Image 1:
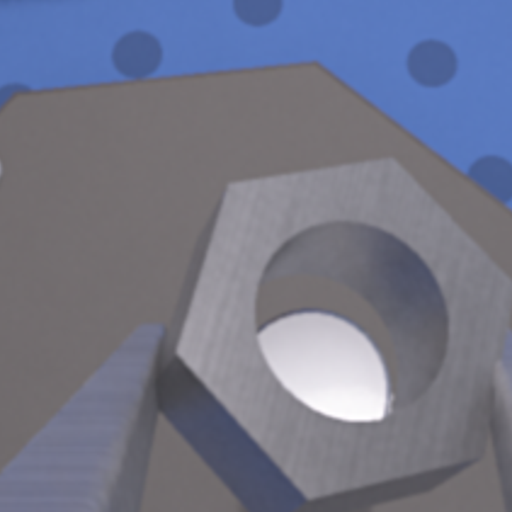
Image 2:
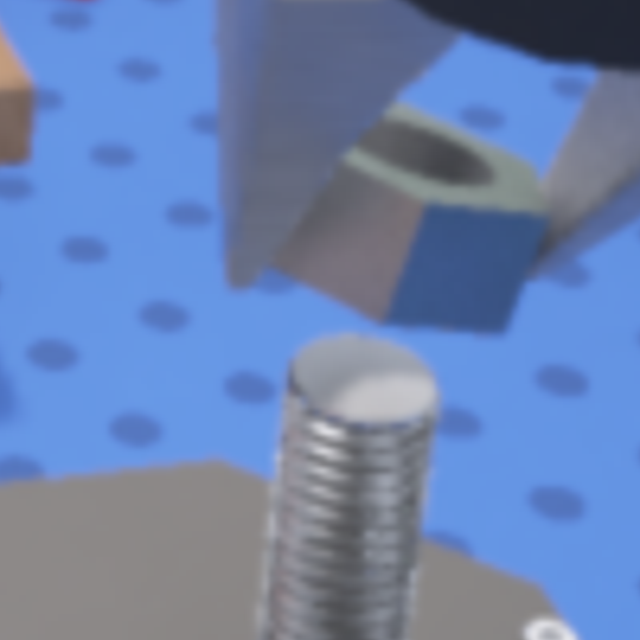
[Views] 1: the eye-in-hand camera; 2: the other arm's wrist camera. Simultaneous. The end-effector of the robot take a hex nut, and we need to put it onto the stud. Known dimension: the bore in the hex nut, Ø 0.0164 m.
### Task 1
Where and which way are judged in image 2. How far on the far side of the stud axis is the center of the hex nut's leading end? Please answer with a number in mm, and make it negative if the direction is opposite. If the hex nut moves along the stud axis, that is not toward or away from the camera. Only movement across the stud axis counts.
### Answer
0.7
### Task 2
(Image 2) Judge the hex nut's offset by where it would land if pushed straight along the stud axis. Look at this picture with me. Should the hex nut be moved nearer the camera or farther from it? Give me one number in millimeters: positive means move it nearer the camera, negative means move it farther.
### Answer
+0.7 mm
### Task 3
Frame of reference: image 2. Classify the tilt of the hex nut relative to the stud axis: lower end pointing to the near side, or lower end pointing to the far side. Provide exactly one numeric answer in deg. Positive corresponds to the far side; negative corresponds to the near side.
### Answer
-13
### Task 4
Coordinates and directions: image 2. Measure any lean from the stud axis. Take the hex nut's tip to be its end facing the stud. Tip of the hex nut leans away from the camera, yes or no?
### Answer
No
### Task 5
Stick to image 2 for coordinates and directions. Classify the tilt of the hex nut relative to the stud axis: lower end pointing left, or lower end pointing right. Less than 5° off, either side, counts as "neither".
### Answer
left
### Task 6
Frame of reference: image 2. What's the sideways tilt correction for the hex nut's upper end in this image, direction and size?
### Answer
Left, 12°
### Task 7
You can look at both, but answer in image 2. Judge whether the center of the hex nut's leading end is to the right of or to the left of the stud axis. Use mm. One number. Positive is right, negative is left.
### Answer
-0.2
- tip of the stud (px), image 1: (310, 389)
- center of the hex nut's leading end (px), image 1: (309, 363)
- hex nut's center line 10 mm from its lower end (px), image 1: (341, 330)
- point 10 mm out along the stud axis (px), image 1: (309, 376)
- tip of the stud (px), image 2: (363, 375)
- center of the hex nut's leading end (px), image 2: (373, 270)
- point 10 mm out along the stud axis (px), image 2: (372, 294)
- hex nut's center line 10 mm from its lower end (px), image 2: (404, 182)
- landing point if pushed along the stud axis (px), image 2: (361, 370)
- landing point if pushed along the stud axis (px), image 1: (310, 381)
